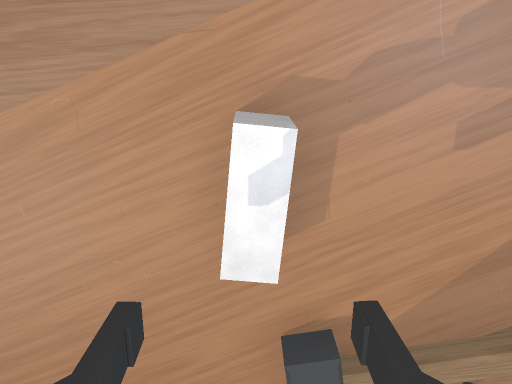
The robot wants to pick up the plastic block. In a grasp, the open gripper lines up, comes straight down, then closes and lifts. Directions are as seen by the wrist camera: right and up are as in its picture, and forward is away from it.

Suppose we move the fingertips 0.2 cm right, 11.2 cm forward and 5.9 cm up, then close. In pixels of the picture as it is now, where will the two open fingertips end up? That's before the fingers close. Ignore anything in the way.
(189, 184) and (318, 184)

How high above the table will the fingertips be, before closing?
1.3 cm

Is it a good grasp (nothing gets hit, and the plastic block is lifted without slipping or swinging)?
Yes

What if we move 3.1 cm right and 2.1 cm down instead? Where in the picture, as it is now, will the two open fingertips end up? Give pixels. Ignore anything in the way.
(214, 369) and (423, 367)

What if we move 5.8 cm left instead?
(5, 320) and (215, 319)

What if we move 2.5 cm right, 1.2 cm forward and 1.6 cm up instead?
(206, 277) and (401, 277)
